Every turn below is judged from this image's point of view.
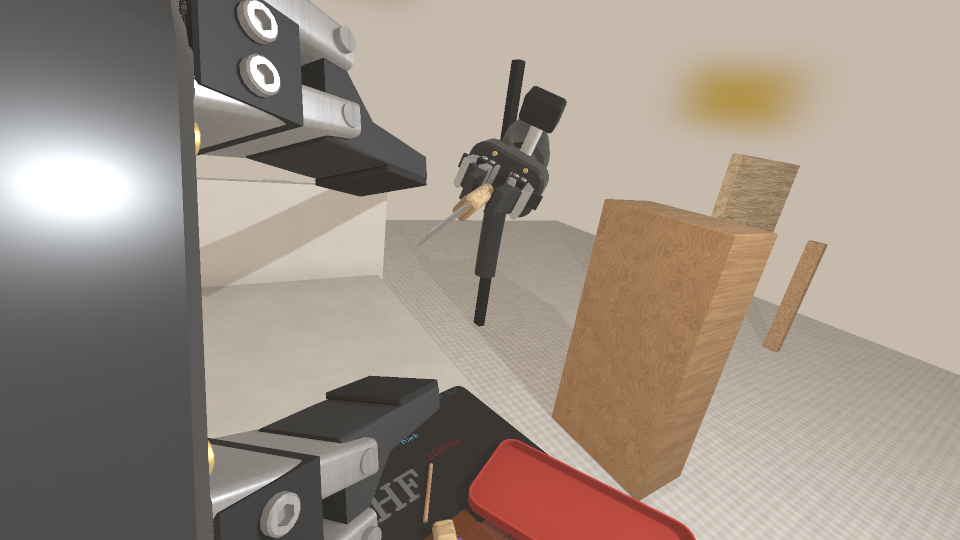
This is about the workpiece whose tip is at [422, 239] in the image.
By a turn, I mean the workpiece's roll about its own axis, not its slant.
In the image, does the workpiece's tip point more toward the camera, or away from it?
toward

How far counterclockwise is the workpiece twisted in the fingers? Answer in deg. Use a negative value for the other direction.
-18
